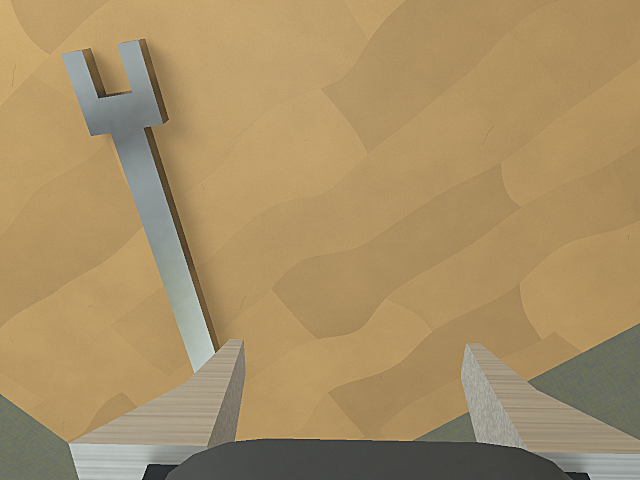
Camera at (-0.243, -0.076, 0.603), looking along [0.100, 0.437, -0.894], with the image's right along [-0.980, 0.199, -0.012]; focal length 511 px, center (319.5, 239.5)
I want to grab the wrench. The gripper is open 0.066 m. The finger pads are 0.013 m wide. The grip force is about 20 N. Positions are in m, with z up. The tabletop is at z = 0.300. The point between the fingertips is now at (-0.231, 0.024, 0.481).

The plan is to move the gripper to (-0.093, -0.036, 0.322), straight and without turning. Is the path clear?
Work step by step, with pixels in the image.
Path of the gripper's tip: (353, 357) to (76, 123)
Height above the table: 0.181 m to 0.022 m
Nothing is in the way.
Answer: Yes
